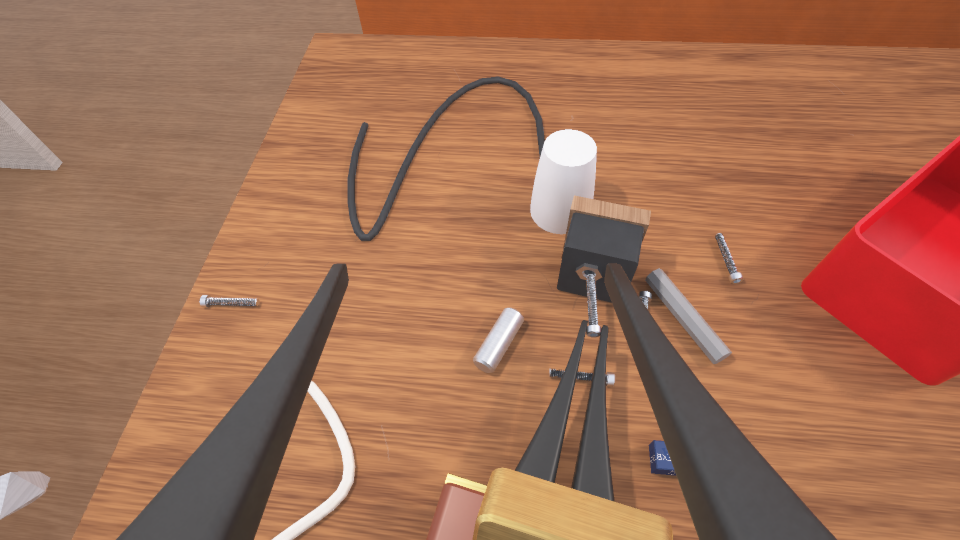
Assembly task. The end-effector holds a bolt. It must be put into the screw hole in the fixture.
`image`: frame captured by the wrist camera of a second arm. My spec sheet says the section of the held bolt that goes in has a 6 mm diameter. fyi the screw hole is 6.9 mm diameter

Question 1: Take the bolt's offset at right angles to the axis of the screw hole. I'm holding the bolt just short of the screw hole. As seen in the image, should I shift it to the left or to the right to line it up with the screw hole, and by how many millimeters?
To the left, 1 mm
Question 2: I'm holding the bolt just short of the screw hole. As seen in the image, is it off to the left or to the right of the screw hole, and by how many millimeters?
To the right, 1 mm
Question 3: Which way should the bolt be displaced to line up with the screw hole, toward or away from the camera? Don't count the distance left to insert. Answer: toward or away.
away
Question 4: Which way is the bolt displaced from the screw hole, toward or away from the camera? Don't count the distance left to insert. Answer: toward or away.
toward
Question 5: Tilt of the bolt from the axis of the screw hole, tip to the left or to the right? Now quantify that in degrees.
13° left
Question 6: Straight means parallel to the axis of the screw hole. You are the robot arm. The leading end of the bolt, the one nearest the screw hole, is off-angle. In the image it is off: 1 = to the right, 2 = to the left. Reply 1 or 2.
2
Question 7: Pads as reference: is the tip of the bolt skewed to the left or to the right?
left
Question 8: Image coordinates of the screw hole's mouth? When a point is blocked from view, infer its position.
(588, 274)
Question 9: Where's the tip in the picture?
(590, 276)
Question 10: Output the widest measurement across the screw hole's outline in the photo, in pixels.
11
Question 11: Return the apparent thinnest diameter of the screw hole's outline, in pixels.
6
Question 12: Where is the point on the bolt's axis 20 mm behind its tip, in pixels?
(592, 303)
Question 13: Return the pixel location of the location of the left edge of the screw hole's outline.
(583, 273)
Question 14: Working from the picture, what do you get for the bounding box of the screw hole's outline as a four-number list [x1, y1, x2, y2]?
[583, 271, 594, 277]
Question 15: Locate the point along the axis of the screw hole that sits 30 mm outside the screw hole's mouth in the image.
(580, 312)
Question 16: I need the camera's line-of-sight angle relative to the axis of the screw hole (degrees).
56
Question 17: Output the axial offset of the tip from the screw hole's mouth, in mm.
3
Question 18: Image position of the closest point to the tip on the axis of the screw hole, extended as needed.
(588, 278)
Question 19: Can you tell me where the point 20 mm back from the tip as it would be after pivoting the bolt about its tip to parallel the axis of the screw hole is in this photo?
(585, 301)
